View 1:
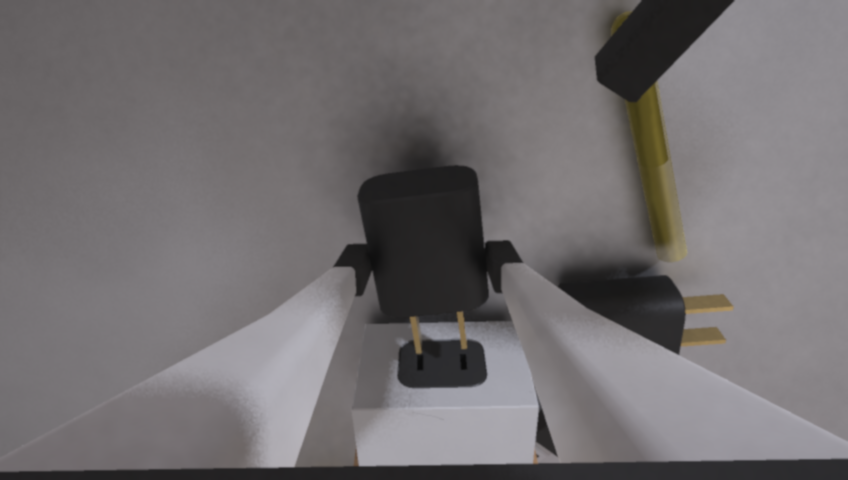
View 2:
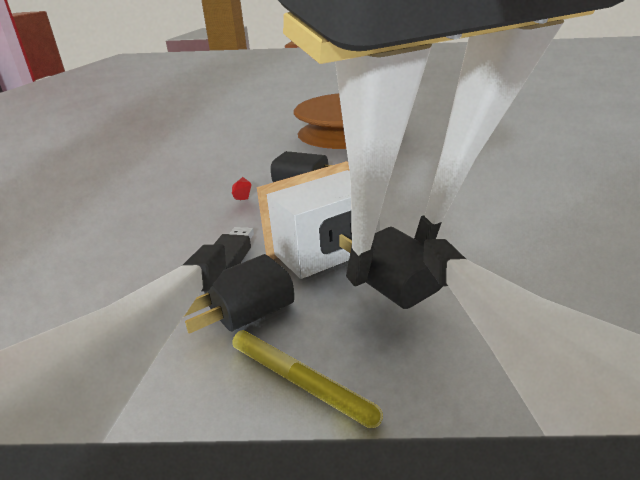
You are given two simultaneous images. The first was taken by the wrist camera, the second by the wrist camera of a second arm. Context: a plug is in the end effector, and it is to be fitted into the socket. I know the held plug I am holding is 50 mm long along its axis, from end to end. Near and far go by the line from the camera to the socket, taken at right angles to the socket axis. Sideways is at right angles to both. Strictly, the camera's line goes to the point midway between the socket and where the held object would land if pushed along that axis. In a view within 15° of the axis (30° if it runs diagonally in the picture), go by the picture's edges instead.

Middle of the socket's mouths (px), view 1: (441, 362)
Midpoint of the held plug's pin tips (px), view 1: (441, 345)
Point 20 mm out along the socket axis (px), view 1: (440, 307)
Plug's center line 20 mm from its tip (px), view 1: (432, 285)
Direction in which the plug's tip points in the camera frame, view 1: [0.13, 0.88, 0.45]
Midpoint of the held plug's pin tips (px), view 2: (350, 235)
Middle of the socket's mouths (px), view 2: (341, 232)
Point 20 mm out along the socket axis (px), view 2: (364, 248)
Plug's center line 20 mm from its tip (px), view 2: (378, 252)
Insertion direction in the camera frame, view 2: [-0.52, -0.40, 0.76]
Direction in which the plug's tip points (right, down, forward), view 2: [-0.60, -0.41, 0.68]
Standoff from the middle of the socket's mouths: 7.9 mm
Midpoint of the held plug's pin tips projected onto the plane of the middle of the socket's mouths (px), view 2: (341, 229)
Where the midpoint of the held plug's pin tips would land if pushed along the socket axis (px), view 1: (442, 366)
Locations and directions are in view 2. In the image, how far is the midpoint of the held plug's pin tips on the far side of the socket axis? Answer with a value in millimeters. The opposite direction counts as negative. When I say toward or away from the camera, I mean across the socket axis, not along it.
-1.2
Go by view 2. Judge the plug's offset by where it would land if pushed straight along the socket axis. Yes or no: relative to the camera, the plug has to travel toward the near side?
No
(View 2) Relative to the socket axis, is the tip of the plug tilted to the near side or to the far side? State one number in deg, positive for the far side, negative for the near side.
-6
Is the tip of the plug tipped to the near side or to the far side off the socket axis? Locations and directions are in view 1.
Near side
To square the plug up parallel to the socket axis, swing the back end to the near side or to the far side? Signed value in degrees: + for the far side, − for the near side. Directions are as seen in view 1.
-3
